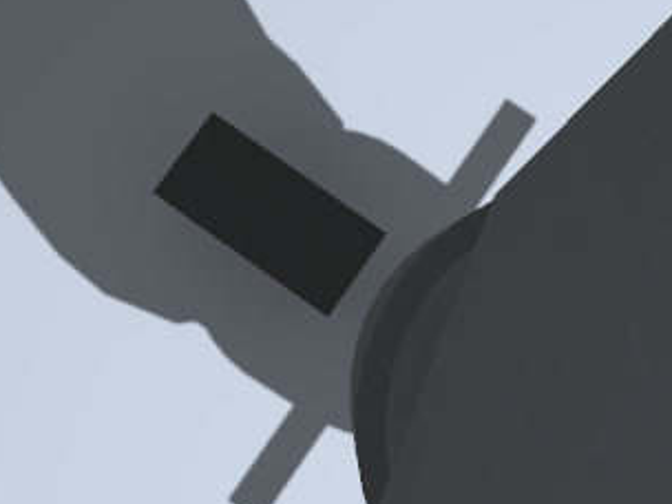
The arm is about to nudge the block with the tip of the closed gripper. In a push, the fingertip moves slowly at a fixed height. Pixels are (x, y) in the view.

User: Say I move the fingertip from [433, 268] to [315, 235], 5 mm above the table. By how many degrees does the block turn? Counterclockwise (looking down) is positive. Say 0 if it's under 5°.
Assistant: 0
